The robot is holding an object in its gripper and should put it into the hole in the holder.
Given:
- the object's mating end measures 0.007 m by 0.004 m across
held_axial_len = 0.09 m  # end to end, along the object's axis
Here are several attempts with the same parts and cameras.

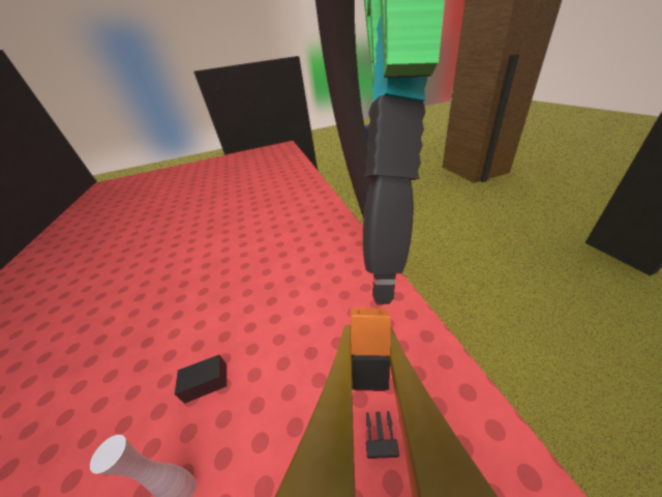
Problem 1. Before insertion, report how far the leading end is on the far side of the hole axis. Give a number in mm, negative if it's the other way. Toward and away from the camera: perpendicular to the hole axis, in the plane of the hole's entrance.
6.6
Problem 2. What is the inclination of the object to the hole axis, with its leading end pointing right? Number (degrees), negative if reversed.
-3
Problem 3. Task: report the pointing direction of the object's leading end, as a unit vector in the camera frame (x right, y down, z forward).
[-0.05, 0.99, 0.13]

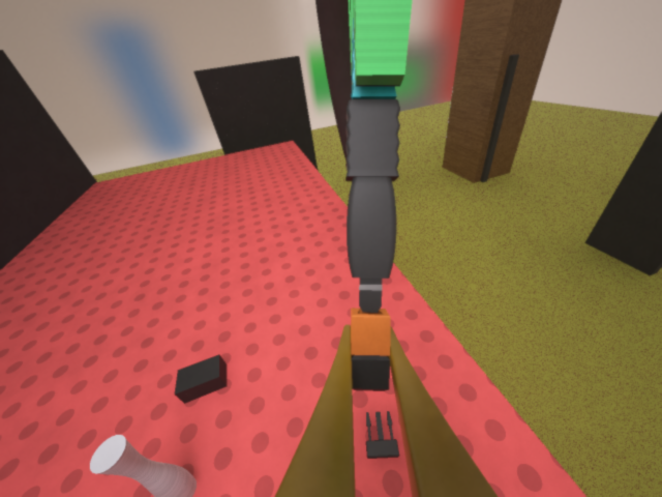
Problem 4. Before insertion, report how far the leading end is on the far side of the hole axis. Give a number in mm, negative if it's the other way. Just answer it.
0.0
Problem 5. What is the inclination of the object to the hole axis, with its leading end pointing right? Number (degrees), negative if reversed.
0
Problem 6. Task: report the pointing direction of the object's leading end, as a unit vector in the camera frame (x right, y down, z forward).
[-0.01, 1.00, 0.03]

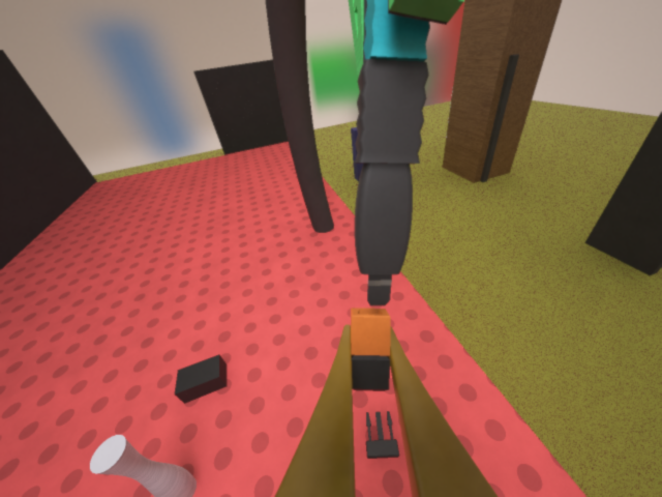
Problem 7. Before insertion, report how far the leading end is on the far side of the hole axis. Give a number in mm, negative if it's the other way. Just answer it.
-1.6
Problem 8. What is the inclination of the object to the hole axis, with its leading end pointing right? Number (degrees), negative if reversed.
-2
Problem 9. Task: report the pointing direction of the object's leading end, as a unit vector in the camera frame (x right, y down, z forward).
[-0.02, 0.96, 0.27]

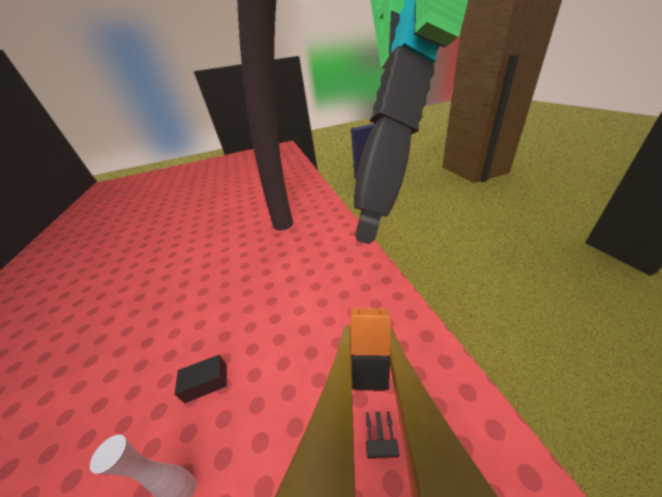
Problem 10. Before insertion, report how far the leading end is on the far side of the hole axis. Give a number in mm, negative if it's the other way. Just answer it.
8.5
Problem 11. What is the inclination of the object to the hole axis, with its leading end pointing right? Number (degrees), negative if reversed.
-14
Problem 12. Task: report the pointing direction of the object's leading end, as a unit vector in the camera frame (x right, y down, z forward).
[-0.26, 0.97, 0.03]

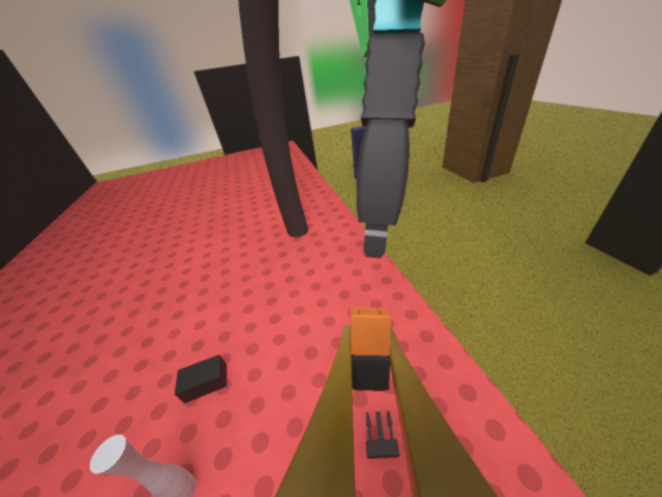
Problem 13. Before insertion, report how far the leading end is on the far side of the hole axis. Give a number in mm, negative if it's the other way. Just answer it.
3.0
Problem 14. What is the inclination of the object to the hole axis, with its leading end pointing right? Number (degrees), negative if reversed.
-5
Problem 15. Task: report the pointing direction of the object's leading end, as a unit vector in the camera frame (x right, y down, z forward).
[-0.08, 0.99, 0.14]
